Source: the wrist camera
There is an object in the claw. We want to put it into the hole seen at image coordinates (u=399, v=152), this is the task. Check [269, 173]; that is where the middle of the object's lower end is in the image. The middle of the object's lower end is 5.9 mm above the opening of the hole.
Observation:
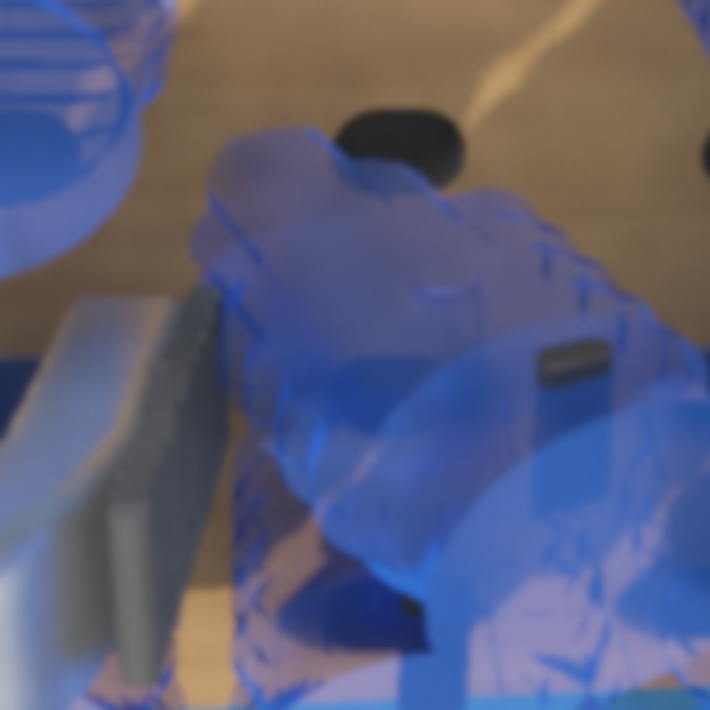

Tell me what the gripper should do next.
Tilt the object's back end 20 degrees to the left, pivoting on its tip. Twist it 2 degrees clockwise, as seen from its back end. Shift the object 9.4 mm to the right and 2.3 mm further from the camera. Then push it straight in.
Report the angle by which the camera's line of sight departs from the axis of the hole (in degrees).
25
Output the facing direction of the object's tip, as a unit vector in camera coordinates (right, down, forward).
[-0.47, -0.35, 0.81]
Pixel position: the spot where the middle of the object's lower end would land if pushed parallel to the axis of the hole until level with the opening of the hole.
[268, 139]
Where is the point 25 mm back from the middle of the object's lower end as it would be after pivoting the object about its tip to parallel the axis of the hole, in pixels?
[277, 352]
